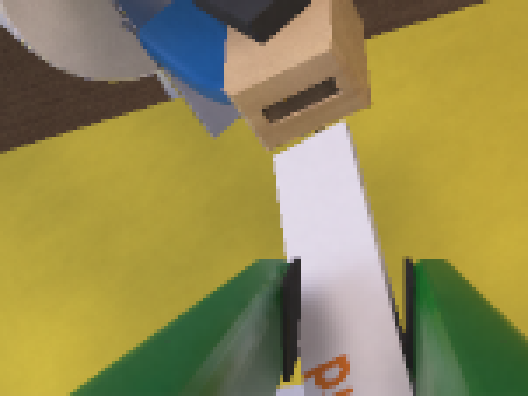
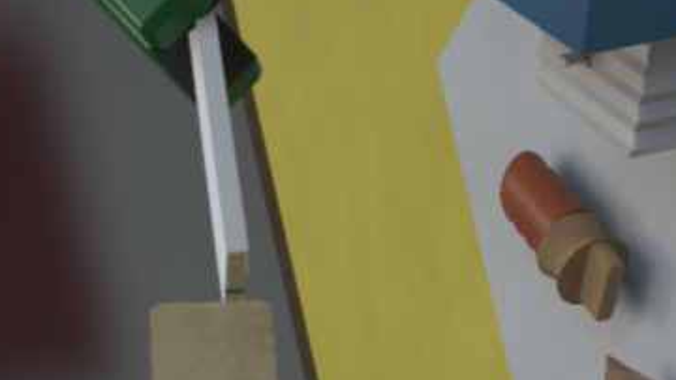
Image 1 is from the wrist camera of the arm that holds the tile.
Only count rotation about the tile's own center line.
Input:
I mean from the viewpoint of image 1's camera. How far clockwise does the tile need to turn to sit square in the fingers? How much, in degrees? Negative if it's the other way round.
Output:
+25
